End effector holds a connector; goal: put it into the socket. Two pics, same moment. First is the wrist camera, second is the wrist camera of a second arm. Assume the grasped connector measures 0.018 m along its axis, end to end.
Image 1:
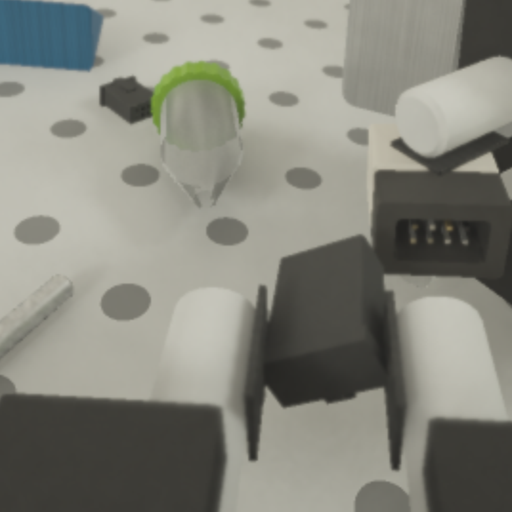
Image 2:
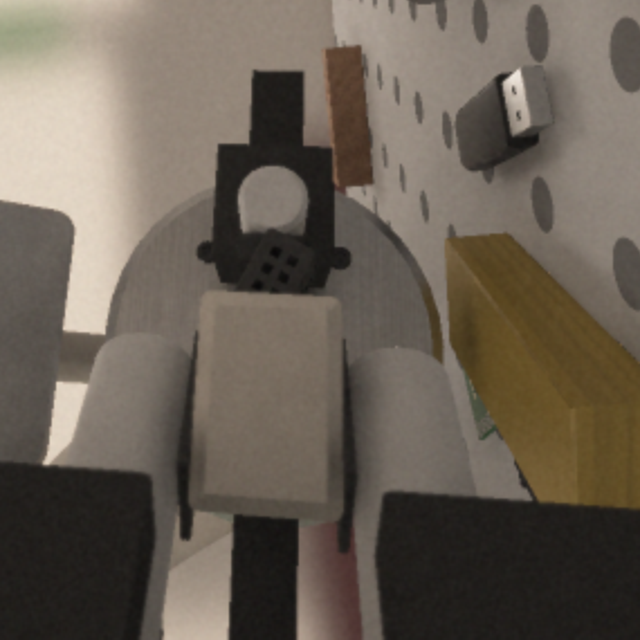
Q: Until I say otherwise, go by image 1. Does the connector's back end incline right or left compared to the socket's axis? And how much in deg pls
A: Left, 4°
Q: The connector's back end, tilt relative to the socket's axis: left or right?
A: Left
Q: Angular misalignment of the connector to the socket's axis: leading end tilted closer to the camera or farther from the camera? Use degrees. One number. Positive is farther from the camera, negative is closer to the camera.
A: -1
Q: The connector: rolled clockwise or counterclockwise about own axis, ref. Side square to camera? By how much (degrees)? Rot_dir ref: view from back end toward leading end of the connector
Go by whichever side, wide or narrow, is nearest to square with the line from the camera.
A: Counterclockwise, 30°
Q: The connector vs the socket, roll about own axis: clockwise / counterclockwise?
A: Counterclockwise
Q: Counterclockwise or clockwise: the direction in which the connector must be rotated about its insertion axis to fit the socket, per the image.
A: clockwise
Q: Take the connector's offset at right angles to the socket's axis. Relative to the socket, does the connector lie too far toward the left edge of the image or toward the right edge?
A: It lies too far toward the left edge.
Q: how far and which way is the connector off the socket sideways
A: 15.7 mm left
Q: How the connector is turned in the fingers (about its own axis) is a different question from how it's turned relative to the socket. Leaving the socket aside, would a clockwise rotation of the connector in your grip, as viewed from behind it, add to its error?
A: No
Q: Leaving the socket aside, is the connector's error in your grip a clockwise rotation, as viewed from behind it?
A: No
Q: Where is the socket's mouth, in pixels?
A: [441, 241]
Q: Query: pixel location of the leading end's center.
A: [331, 263]
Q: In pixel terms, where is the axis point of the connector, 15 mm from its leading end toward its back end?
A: [323, 352]
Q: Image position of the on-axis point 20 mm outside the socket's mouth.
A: [466, 353]
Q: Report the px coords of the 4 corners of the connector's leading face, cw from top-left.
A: [278, 257], [363, 231], [386, 270], [302, 293]
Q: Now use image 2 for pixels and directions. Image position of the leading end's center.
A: [270, 281]
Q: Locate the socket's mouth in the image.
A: [267, 407]
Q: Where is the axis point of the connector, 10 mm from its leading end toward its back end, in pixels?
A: [272, 290]
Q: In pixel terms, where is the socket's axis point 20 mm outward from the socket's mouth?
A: [267, 412]
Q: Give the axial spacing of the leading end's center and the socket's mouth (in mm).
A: 5.6 mm
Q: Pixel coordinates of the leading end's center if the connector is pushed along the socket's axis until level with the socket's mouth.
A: [270, 273]
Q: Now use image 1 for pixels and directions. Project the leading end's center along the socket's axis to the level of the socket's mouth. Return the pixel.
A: [331, 237]
